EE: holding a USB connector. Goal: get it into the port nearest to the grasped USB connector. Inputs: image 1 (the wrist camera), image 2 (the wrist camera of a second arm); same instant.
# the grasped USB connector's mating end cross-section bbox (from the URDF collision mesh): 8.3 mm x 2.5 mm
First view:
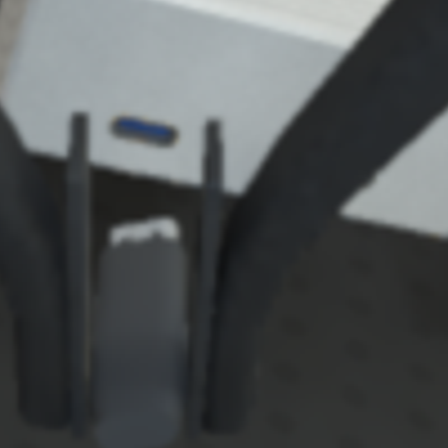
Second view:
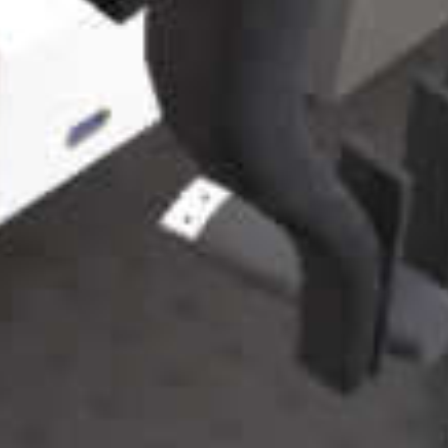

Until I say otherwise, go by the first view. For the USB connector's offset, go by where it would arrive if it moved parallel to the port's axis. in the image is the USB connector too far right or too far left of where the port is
too far left

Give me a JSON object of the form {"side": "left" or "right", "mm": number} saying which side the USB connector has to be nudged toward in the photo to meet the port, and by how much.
{"side": "right", "mm": 2.4}

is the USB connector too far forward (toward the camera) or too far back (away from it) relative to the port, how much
too far back, 2.7 mm

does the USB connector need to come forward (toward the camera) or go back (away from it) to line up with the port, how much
forward, 2.7 mm

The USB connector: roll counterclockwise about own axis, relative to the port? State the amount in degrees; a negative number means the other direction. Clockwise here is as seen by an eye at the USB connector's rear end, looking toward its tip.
30.7

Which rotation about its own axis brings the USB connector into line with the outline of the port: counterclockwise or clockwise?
Clockwise

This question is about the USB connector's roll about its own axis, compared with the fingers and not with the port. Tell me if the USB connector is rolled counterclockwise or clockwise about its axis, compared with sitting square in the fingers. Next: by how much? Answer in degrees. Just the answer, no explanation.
Counterclockwise, 14.7 deg

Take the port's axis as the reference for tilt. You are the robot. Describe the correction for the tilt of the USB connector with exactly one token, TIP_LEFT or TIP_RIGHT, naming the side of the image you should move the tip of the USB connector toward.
TIP_LEFT

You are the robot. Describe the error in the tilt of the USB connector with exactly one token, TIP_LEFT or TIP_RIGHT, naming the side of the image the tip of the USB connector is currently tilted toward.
TIP_RIGHT

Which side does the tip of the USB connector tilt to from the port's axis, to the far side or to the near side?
Far side

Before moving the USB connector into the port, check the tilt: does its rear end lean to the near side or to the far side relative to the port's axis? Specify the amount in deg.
Near side, 13.5 deg
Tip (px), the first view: [143, 232]
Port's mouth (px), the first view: [144, 131]
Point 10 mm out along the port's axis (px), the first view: [153, 179]
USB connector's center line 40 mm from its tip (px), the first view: [136, 419]
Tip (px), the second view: [182, 204]
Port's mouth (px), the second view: [87, 127]
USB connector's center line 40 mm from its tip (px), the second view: [428, 326]
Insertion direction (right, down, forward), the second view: [-0.75, -0.40, 0.52]
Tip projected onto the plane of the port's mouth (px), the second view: [80, 152]
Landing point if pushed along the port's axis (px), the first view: [129, 151]
